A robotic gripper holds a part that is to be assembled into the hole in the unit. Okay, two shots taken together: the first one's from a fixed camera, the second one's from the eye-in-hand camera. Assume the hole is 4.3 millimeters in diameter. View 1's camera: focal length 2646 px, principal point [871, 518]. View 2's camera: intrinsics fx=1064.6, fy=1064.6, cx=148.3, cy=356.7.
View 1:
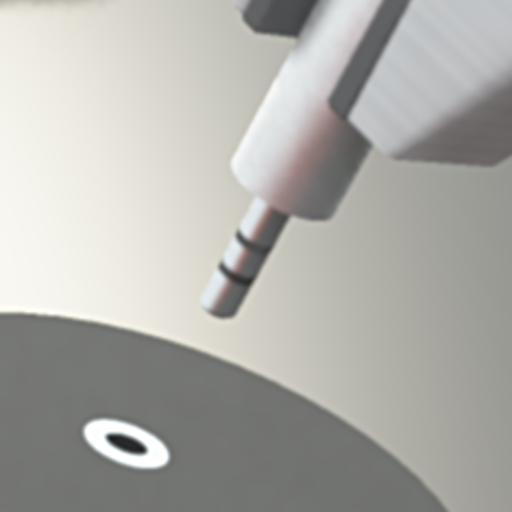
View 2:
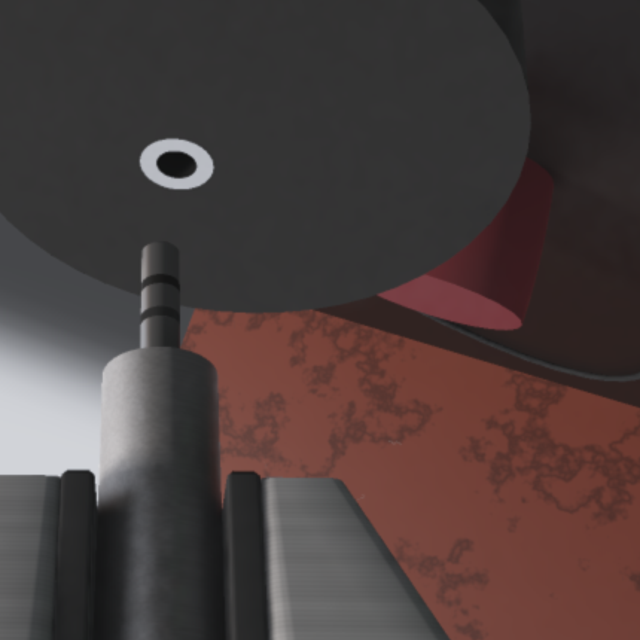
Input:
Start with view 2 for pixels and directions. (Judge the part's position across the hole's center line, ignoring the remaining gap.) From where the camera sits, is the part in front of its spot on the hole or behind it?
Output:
in front
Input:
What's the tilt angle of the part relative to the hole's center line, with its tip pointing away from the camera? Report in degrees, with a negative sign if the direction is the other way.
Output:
1
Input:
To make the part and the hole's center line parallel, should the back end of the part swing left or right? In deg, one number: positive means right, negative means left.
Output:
-7
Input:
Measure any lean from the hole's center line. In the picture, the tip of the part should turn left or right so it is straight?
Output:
right
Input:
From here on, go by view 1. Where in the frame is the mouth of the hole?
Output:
[126, 444]
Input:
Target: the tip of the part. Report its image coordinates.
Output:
[216, 311]
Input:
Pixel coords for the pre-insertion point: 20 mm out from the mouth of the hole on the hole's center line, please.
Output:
[203, 256]
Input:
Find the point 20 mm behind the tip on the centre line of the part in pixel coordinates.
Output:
[314, 133]
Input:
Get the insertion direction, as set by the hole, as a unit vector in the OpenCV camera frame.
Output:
[-0.44, 0.83, 0.35]
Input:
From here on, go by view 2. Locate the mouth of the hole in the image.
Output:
[176, 164]
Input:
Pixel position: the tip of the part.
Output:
[160, 248]
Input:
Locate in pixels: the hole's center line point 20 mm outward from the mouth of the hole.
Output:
[153, 324]
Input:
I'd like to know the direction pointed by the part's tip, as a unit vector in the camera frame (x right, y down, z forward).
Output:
[0.01, -0.85, 0.53]
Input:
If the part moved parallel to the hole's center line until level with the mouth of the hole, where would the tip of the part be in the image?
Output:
[177, 135]
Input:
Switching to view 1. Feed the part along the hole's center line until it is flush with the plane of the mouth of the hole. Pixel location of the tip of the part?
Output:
[161, 441]
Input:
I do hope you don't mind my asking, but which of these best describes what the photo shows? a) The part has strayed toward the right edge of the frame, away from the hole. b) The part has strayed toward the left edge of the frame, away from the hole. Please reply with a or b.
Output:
a
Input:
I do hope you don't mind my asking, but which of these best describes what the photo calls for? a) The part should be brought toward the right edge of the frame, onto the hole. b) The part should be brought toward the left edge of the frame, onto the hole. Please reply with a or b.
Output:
b
